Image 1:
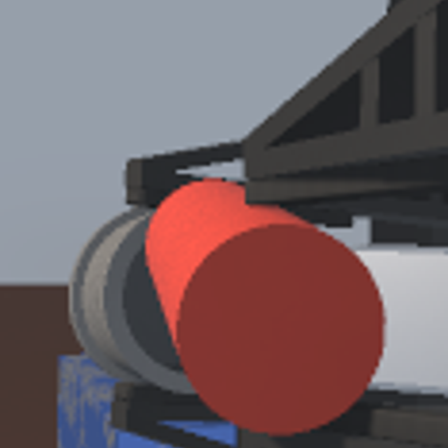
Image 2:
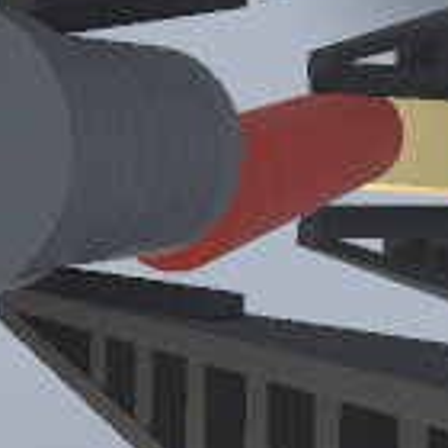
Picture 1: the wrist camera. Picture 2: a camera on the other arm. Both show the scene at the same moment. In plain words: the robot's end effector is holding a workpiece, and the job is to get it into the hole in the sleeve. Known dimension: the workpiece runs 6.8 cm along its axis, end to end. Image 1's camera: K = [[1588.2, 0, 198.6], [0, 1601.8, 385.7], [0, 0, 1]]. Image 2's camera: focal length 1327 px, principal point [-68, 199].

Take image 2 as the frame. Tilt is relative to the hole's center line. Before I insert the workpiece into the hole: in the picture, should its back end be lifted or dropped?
Dropped
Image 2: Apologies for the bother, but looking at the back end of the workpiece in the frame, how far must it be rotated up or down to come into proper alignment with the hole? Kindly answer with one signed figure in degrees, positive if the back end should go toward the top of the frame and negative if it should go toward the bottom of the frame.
-7°
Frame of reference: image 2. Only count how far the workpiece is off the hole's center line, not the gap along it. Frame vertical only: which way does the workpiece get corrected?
Toward the top
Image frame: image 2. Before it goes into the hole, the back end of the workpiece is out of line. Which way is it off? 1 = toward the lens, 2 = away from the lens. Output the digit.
2
